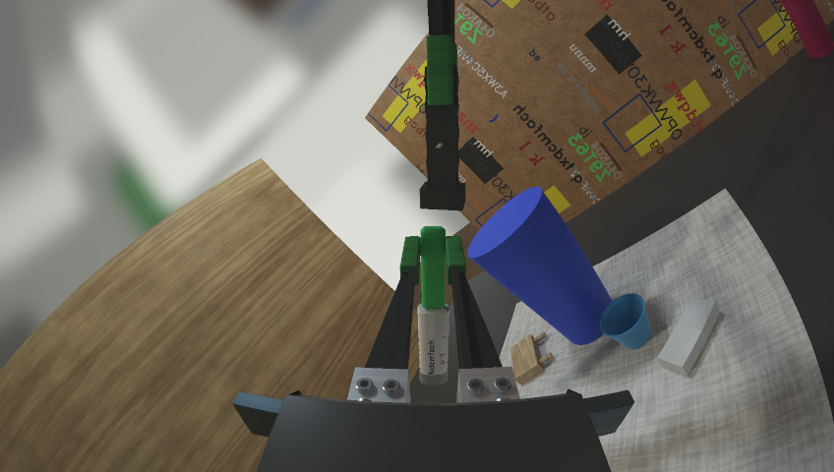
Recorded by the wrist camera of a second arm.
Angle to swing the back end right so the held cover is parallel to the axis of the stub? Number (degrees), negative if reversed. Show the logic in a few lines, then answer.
Leading end at (443, 204)
50 mm back along its center line: (442, 118)
If it were straight, that would be at (442, 118)
The difference has a component of 0.2 px left
At about 1.81 px/mm, that's 0.2 / 1.81 = 0.1 mm
Its back end leans asin(0.1 / 50) = 0° that way
Answer: 0
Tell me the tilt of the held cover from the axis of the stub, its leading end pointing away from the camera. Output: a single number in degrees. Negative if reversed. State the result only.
6
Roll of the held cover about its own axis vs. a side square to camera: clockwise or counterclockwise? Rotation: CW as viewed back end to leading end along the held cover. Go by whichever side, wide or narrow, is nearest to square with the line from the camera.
clockwise
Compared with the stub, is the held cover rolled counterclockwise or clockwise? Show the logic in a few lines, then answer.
Across its leading end, its midline runs from (422, 203) to (464, 205)
Matched to the stub, that would run from (422, 205) to (464, 204)
So it's rolled about 11° clockwise
Answer: clockwise
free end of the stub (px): (432, 227)
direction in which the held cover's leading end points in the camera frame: [0.03, 0.91, 0.41]
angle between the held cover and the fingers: 0 degrees
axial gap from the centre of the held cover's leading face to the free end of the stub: 13.9 mm
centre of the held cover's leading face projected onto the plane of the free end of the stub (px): (443, 227)
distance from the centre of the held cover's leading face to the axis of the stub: 6.4 mm
